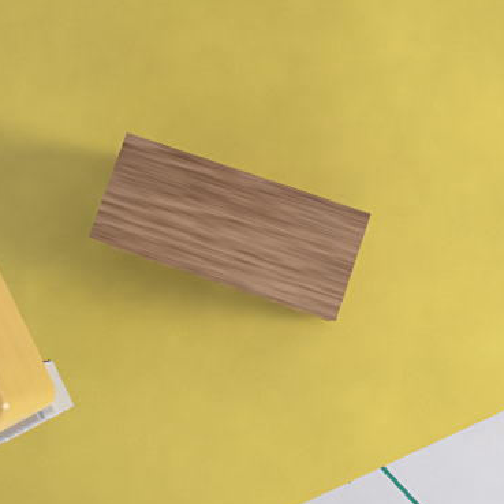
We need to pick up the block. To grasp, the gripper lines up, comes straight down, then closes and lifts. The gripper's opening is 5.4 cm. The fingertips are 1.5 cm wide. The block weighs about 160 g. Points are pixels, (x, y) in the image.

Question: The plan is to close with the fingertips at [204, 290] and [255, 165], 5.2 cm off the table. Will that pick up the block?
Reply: Yes.
